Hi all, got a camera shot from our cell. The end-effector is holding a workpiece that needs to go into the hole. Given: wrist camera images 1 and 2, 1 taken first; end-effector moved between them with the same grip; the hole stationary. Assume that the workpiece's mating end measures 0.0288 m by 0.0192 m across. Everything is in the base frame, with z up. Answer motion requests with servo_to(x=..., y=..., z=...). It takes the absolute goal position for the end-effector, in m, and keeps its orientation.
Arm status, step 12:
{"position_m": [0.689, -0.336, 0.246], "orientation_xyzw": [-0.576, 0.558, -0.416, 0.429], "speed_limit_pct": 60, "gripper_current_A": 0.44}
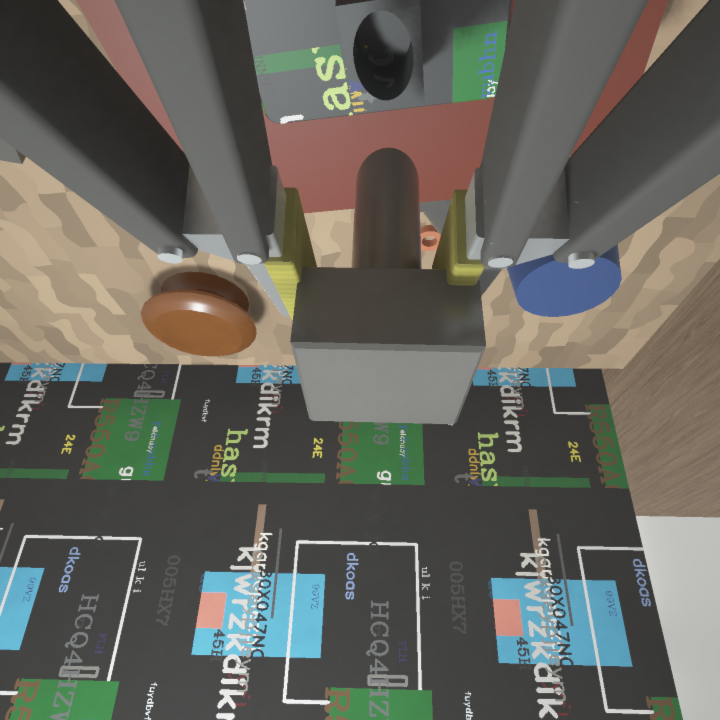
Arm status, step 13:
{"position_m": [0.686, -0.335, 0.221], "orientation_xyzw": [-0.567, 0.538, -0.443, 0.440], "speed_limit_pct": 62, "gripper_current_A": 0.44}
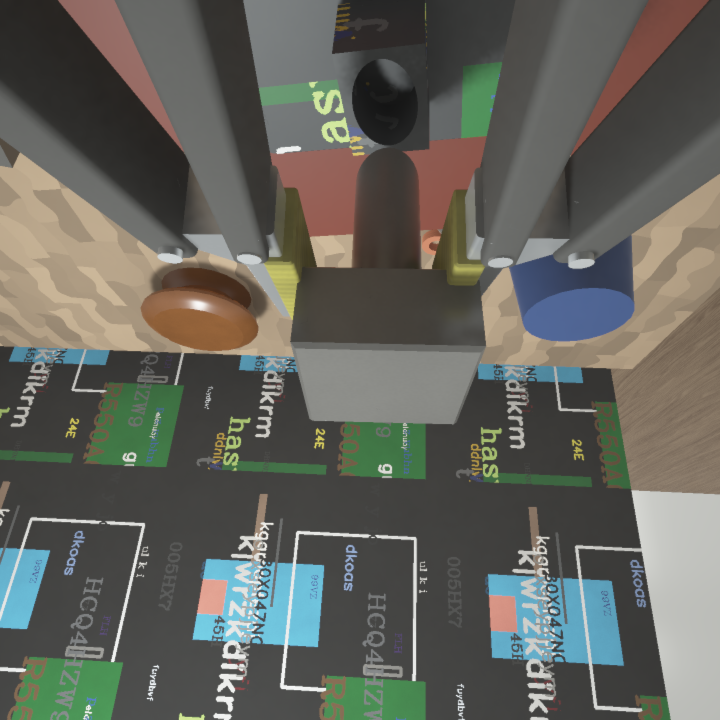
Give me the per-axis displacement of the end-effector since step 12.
[-0.003, 0.001, -0.025]
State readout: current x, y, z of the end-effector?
[0.686, -0.335, 0.221]
